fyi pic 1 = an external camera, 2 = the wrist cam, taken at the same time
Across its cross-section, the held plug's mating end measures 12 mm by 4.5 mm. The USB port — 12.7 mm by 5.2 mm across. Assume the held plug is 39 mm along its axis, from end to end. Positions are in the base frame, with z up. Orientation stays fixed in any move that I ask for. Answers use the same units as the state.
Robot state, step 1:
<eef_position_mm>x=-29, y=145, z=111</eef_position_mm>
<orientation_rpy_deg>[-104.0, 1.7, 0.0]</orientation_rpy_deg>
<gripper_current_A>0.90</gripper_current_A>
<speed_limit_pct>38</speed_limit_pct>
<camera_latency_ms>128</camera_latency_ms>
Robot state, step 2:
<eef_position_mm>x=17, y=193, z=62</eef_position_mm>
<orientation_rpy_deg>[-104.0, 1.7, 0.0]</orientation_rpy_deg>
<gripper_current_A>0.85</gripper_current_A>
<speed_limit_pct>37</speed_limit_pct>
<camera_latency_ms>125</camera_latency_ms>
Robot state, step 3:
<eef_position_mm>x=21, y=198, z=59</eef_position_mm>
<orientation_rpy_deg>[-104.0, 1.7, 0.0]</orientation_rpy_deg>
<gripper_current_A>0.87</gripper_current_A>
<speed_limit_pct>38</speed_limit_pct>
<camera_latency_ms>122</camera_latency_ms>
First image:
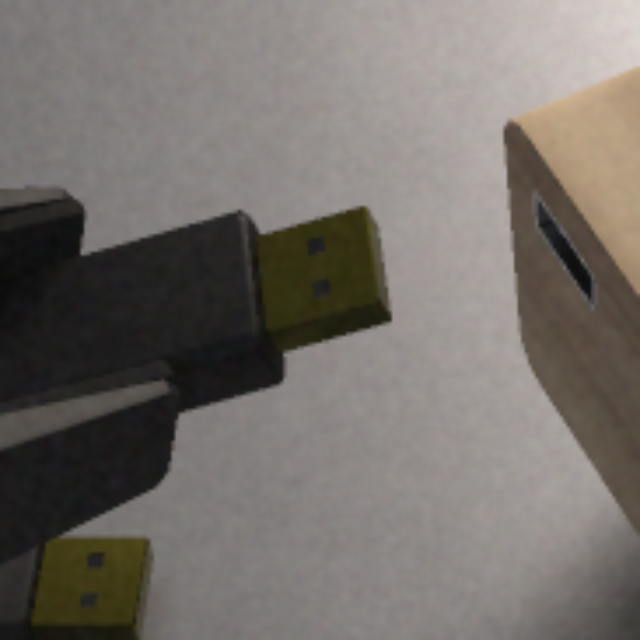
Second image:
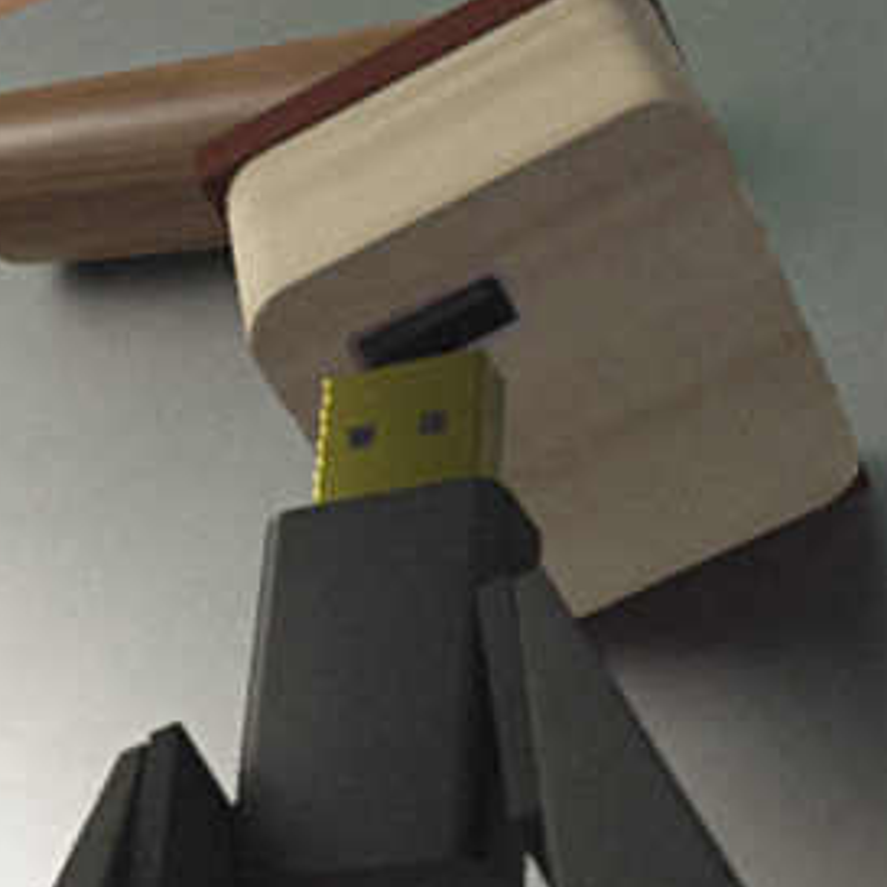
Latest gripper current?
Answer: 0.87 A

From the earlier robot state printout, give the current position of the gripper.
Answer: x=21, y=198, z=59

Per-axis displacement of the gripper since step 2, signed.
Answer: x=4, y=5, z=-3
